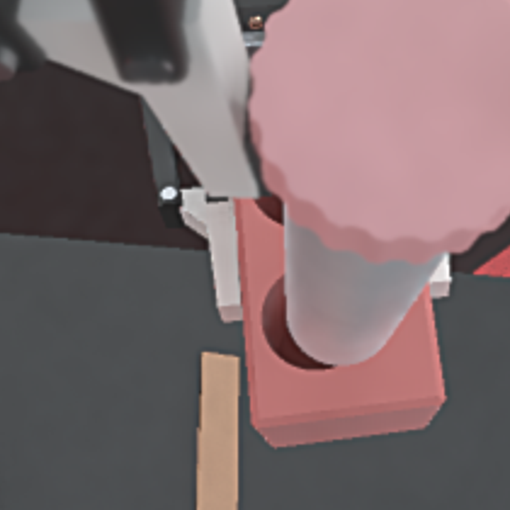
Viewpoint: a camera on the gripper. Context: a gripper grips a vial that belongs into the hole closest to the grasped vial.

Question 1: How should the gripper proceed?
Tilt the vial's tail end 3° to the left and 3° toward the top of the picture, pivoting on its leading end. Shift the vial 7.2 mm to the left and 3.1 mm toward the top of the picture. Then push it straight in.

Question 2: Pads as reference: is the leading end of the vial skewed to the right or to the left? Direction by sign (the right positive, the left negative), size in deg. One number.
-6

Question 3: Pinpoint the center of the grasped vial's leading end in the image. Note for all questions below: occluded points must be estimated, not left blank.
[341, 311]

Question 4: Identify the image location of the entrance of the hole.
[316, 316]

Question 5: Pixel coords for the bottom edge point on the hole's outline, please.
[314, 370]

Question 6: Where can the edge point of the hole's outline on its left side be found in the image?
[261, 315]

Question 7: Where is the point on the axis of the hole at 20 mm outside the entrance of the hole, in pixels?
[313, 299]

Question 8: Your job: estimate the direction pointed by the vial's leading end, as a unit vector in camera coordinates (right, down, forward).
[-0.13, 0.26, 0.96]

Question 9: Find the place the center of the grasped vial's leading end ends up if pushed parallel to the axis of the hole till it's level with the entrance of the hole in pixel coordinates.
[341, 327]
